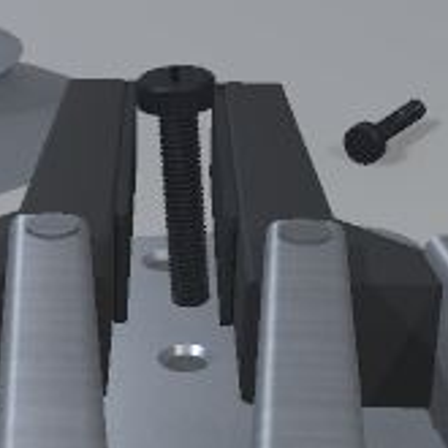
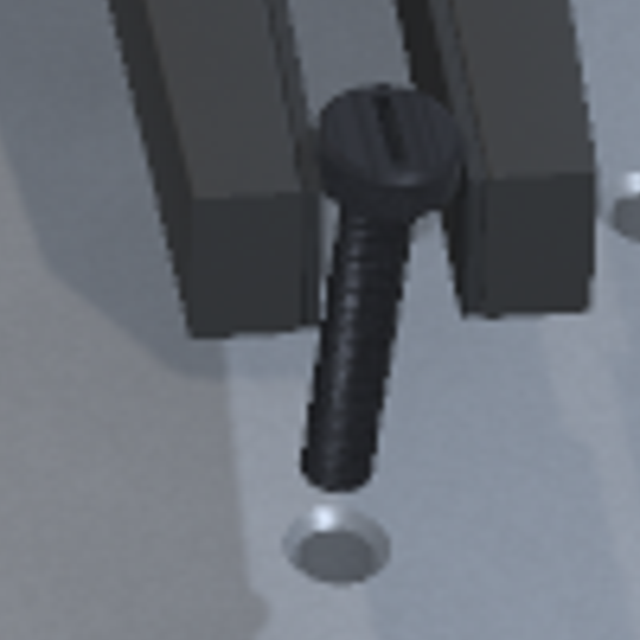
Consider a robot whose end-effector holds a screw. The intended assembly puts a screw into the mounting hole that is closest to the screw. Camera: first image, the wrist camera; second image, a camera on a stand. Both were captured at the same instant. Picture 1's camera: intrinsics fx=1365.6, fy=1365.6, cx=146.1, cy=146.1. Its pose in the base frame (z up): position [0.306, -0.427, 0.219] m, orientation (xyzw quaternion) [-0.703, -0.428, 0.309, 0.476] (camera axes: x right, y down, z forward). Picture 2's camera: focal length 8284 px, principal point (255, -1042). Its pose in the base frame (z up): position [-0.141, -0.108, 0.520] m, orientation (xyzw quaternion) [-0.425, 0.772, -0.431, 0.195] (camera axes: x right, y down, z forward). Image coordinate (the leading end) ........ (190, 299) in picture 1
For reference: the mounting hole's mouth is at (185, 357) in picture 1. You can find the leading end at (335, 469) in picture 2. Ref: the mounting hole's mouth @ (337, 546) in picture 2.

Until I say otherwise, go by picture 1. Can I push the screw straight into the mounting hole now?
Not yet. Swing the screw's top 3° to the right, pivoting on its leading end. Move the screw 0.8 mm to the left and 1.0 mm toward the viewer. Then push it straight in.
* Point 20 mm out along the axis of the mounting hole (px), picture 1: (183, 214)
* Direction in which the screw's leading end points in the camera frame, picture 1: [0.07, 0.93, 0.35]
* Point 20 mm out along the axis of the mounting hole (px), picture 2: (358, 321)
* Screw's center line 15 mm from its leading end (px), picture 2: (363, 299)
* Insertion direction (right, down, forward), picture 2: [-0.07, 0.83, 0.55]
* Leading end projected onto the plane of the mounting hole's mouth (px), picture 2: (327, 557)
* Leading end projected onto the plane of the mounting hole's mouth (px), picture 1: (191, 354)
